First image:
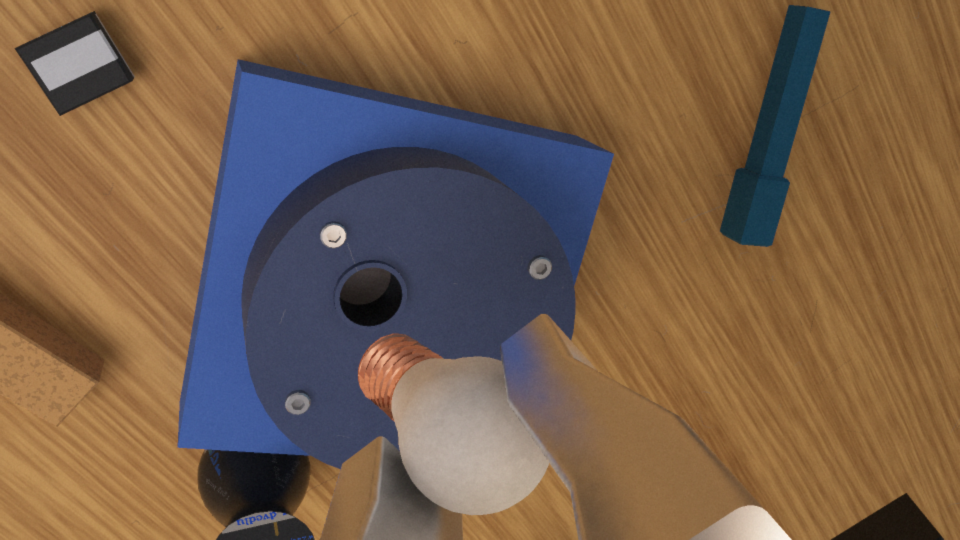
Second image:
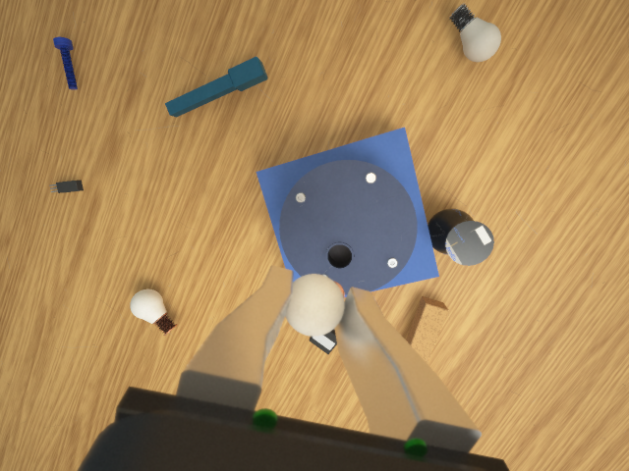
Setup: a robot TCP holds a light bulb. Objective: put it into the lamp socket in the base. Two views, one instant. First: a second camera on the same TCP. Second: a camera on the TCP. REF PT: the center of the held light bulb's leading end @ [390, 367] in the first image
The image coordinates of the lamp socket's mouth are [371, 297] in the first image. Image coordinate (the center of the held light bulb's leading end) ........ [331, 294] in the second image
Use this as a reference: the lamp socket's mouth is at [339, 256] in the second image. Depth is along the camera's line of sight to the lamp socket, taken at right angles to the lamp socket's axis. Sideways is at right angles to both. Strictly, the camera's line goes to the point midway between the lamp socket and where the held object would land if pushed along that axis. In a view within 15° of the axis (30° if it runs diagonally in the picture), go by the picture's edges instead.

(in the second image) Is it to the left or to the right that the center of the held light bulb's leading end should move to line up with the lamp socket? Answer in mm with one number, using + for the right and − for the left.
+0.9

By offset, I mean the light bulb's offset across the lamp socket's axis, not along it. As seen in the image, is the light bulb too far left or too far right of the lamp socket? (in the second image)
Too far left

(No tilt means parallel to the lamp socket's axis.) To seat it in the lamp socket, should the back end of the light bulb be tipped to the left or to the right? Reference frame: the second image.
right

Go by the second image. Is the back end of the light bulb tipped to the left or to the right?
left

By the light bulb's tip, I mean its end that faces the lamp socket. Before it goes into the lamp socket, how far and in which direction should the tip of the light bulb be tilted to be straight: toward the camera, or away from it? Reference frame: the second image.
11° toward the camera

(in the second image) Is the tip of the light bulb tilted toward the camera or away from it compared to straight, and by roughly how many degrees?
Away from the camera, 11°

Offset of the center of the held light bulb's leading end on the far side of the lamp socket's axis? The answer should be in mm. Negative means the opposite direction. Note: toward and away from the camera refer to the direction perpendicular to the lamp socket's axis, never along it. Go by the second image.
+7.1

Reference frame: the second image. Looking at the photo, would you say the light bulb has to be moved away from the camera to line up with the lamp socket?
No

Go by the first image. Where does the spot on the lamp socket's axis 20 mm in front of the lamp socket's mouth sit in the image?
[388, 331]

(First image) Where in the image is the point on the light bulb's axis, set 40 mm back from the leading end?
[515, 464]

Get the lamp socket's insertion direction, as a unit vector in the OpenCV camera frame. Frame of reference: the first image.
[-0.30, -0.34, 0.89]

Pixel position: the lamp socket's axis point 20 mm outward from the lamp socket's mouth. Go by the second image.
[338, 265]

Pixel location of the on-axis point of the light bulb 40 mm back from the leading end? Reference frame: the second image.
[305, 309]

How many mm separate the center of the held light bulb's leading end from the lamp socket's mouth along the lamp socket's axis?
46.8 mm

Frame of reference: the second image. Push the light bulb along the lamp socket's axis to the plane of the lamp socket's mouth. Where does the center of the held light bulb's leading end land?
[336, 267]

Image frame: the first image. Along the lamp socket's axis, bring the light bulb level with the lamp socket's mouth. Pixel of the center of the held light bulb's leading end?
[349, 278]
